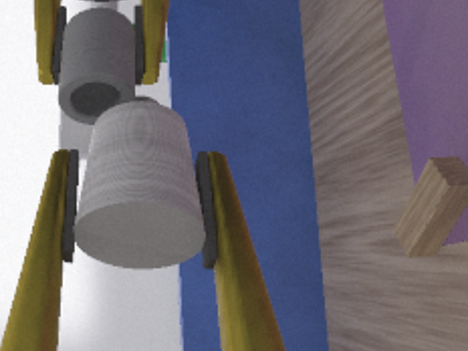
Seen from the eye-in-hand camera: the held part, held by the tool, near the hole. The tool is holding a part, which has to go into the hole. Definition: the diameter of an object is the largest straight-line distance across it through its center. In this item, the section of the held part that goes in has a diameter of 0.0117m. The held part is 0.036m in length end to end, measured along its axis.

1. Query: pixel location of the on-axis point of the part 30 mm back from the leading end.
(138, 215)
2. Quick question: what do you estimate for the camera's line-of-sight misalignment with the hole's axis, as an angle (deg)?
47.8 deg
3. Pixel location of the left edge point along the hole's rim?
(70, 101)
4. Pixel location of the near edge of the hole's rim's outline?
(95, 83)
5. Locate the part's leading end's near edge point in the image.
(140, 95)
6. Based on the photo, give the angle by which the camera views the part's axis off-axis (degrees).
46.5 deg
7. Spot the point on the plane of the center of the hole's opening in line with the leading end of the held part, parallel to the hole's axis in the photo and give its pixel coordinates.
(139, 102)
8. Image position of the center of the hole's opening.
(96, 101)
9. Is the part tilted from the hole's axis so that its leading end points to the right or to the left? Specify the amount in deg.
right, 1.3 deg
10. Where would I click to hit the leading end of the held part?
(139, 112)
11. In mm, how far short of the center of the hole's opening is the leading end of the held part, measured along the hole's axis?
3.2 mm
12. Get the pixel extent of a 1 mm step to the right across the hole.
4.0
